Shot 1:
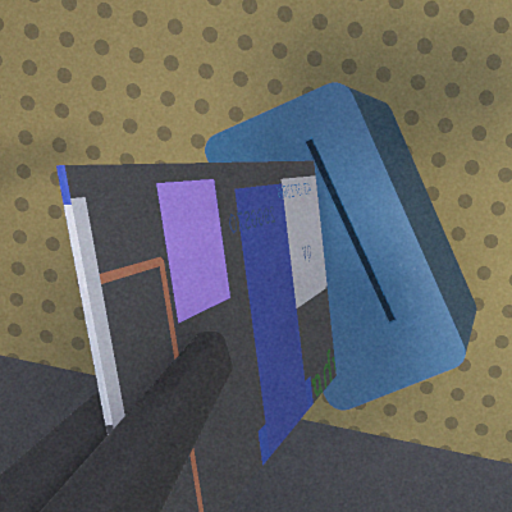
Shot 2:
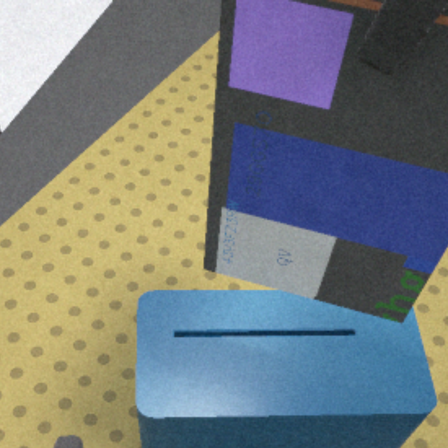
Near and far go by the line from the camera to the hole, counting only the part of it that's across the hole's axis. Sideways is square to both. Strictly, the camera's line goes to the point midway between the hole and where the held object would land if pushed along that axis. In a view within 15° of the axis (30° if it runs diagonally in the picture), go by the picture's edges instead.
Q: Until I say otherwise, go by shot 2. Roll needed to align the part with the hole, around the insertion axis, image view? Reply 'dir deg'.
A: ccw 20
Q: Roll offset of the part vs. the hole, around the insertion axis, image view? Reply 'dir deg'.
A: cw 20
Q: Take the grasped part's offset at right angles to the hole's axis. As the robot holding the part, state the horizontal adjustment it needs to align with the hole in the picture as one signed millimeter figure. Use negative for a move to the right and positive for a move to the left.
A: +7 mm
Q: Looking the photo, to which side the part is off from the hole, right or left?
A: Right
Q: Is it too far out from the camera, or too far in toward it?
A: Too far in toward the camera, 2 mm.
